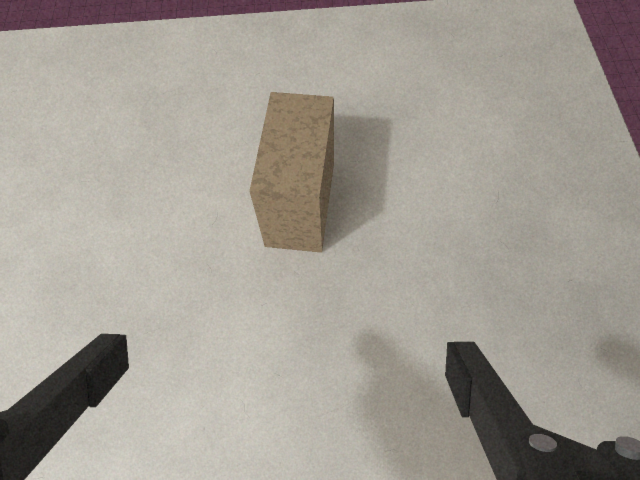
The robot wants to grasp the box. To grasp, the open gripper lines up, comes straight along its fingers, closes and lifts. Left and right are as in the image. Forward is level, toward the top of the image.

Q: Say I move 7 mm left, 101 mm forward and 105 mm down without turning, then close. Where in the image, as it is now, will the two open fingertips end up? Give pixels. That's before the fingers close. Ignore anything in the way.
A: [213, 216] and [374, 219]

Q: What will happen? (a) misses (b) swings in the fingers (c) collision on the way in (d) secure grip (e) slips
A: d

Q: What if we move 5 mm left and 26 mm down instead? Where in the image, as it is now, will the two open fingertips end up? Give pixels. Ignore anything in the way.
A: [139, 372] and [413, 378]

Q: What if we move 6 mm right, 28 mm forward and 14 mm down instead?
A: [175, 277] and [446, 282]

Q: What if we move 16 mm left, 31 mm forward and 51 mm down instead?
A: [147, 306] and [371, 310]

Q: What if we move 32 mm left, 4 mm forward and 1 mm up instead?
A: [16, 337] and [328, 344]

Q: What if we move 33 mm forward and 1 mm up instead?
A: [144, 242] and [434, 246]

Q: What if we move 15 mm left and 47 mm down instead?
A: [134, 385] and [378, 392]
